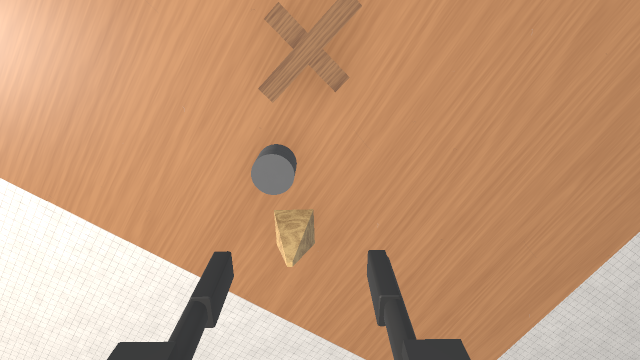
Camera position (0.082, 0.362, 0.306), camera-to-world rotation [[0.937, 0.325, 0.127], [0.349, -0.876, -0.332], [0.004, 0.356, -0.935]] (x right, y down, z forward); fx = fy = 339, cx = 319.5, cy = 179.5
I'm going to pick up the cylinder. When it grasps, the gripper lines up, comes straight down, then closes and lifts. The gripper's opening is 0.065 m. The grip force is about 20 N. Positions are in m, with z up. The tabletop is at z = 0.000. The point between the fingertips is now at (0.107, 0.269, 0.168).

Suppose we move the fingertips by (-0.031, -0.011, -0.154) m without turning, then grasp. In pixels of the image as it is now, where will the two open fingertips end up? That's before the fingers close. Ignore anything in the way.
(236, 164) and (308, 163)

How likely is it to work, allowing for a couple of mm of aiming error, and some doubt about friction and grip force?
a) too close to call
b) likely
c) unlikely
b
